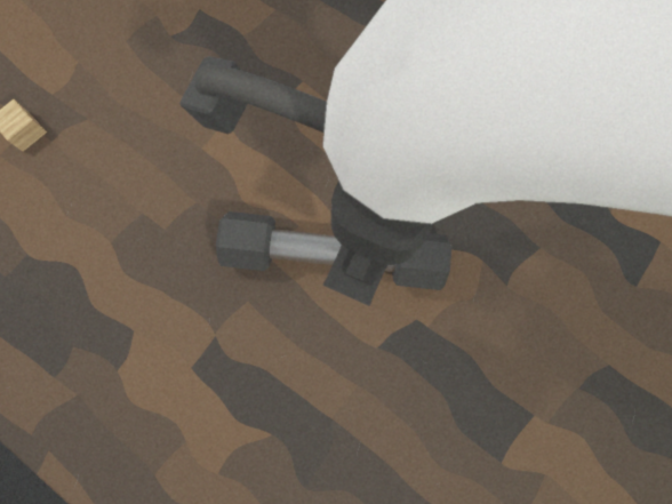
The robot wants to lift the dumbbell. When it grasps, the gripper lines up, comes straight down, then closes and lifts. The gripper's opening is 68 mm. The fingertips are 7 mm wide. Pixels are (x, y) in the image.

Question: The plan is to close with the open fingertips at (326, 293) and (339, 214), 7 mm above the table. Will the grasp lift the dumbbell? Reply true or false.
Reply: true
